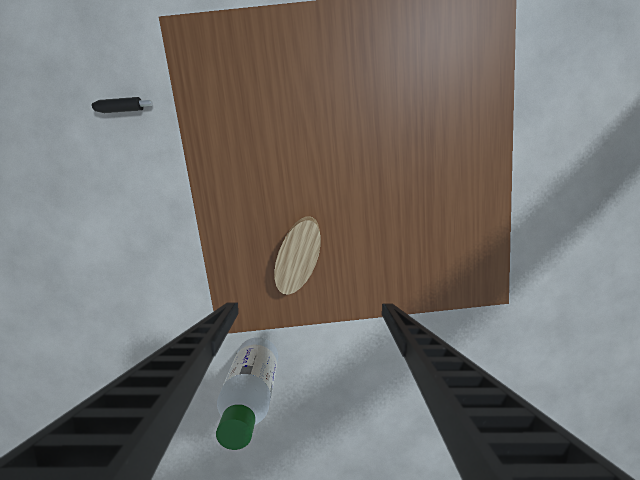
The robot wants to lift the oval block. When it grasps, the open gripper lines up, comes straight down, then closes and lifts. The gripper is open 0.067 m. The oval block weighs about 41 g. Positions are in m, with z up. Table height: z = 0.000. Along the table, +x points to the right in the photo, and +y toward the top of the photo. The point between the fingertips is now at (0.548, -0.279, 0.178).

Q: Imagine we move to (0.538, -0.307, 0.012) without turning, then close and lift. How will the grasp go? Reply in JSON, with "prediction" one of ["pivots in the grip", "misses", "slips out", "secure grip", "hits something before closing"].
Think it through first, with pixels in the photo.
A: Open fingertips: (269, 265) and (335, 266)
Their height above the table: 0.012 m
Way in: clear.
The fingers overlap it by 0.018 m from their tips.
Width at the pads: 0.035 m
Once gripped, the pads press on it about 10° from head-on.
Weight: about 41 g
Center of mass: (298, 254), 0.013 m horizontally from the middle of where it's gripped
The pads can hold that.
Answer: {"prediction": "secure grip"}

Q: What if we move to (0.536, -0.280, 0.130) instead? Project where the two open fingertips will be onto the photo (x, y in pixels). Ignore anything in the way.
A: (238, 276) and (346, 277)

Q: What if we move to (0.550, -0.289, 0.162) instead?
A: (251, 311) and (378, 312)

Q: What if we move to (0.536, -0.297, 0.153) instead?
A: (229, 318) and (349, 319)

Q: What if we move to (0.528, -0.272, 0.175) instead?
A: (196, 290) and (338, 292)
